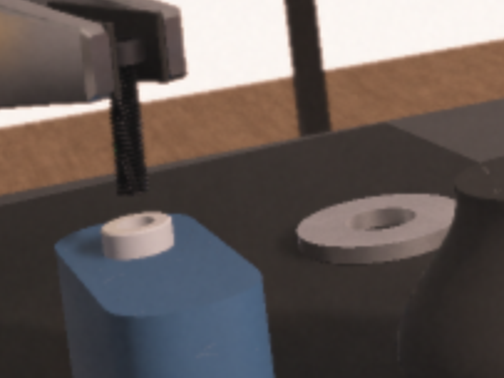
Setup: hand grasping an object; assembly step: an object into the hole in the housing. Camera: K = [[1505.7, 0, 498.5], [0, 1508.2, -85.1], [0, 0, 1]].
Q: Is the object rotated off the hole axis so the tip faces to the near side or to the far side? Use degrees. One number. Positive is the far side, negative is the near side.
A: 0

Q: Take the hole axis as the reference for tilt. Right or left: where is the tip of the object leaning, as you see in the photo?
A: left

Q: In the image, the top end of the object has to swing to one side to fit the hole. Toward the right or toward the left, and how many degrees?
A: Toward the left, 2°

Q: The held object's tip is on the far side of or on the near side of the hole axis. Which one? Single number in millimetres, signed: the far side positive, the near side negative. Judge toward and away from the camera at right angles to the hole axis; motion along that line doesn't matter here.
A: -0.2

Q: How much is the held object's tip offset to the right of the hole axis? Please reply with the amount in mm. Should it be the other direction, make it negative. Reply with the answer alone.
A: 0.1
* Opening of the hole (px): (135, 222)
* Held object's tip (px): (132, 192)
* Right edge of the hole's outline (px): (155, 219)
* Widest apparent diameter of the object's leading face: 33 px
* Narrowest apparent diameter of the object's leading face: 8 px
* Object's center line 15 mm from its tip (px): (125, 111)
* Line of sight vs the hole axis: 75 deg
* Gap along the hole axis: 5.8 mm
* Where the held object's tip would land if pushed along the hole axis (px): (136, 222)
